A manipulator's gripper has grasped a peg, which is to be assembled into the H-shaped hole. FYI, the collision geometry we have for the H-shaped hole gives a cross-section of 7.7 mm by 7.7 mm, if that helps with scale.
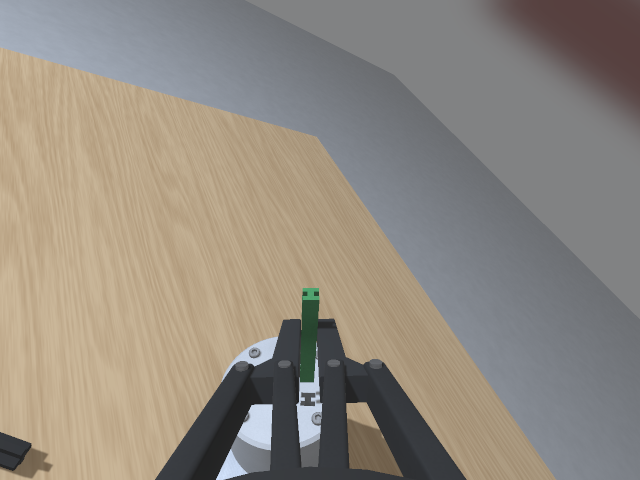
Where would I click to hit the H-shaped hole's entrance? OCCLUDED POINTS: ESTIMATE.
(308, 399)
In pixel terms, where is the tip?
(306, 376)
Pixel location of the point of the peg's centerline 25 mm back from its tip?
(308, 345)
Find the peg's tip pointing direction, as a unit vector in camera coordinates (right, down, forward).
[-0.05, 0.79, 0.62]
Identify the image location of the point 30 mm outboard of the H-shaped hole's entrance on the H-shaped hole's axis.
(307, 365)
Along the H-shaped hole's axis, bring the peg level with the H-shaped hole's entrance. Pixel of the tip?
(307, 397)
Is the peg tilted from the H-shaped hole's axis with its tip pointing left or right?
left
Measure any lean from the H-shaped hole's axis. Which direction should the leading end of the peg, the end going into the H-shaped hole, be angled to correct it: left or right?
right
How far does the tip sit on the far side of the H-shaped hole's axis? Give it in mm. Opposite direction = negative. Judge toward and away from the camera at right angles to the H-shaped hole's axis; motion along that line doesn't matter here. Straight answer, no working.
0.8
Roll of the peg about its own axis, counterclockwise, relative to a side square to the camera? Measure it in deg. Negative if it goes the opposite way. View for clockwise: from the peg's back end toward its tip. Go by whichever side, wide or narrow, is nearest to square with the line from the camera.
2
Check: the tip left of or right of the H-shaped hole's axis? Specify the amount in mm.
0.5 mm left
